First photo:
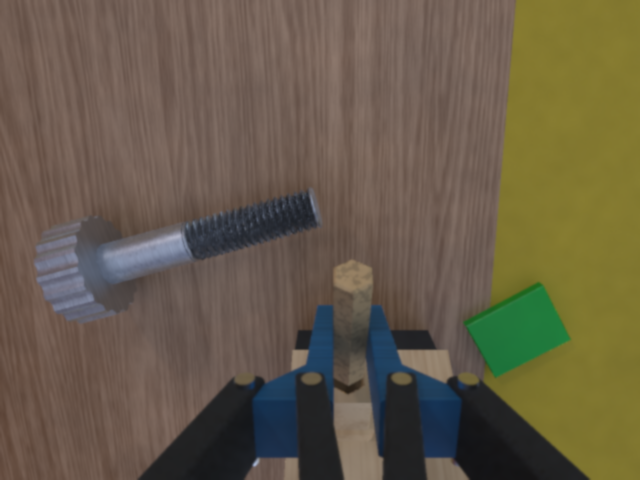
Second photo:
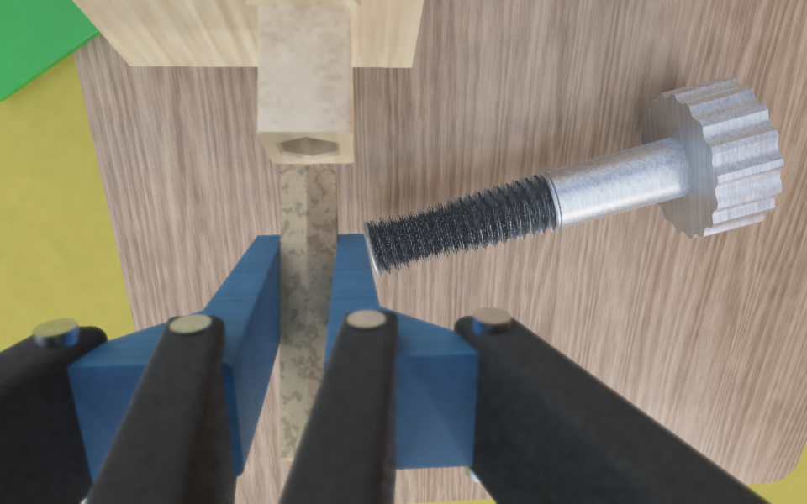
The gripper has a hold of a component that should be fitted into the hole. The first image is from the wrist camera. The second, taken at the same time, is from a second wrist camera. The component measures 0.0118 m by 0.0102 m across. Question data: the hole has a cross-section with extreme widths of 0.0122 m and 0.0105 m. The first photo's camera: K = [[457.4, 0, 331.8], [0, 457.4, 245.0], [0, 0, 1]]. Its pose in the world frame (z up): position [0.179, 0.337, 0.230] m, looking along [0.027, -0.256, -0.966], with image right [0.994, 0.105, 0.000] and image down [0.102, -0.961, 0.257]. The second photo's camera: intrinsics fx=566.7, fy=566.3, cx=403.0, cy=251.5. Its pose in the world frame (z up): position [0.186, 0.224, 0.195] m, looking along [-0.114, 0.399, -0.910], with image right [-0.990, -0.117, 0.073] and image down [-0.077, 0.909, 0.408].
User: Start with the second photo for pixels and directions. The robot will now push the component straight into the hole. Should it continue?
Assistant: Yes. It's lined up and straight, so push it straight in.

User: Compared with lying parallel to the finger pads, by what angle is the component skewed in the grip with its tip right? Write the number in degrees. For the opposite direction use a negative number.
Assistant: 0.0
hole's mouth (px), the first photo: [347, 377]
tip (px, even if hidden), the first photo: [348, 370]
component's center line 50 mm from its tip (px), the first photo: [352, 279]
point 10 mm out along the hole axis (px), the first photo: [348, 363]
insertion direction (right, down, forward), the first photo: [0.00, 0.68, 0.74]
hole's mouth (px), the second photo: [309, 149]
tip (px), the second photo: [309, 173]
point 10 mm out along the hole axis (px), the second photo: [309, 199]
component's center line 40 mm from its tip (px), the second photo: [310, 387]
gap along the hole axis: 4.8 mm
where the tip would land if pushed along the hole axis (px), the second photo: [309, 149]
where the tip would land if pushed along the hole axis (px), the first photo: [347, 377]
